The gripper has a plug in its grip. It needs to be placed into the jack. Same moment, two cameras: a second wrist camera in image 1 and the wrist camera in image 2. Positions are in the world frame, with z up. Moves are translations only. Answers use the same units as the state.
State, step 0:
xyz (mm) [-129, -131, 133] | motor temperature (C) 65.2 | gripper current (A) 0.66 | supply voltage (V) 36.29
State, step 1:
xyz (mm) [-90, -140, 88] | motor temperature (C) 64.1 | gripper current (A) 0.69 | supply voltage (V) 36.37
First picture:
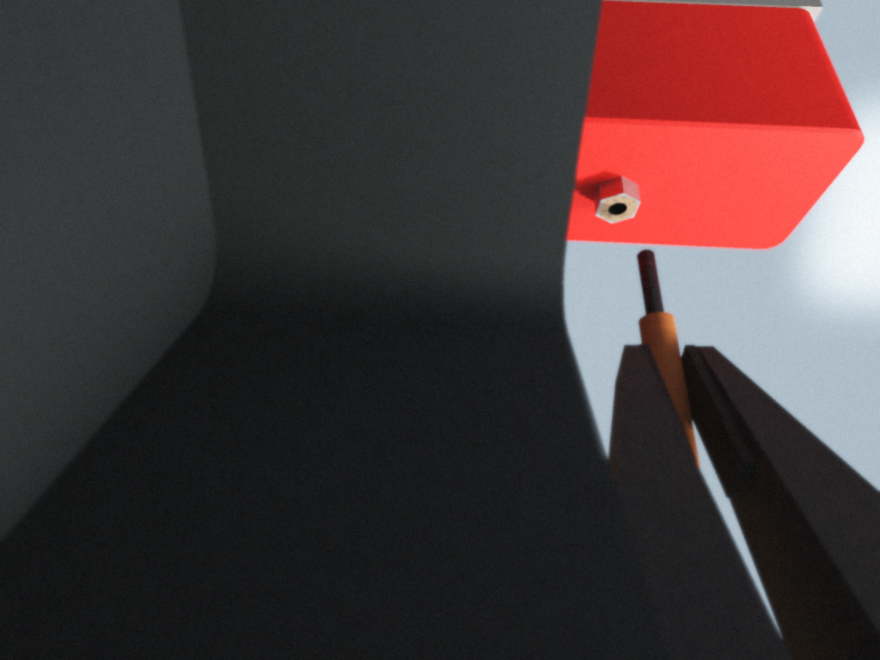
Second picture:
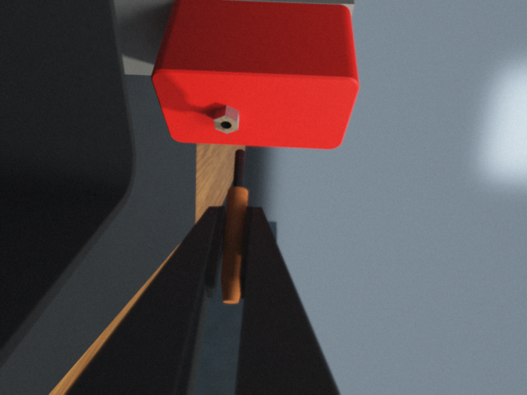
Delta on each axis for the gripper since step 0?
[39, -9, -45]
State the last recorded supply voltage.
36.37 V
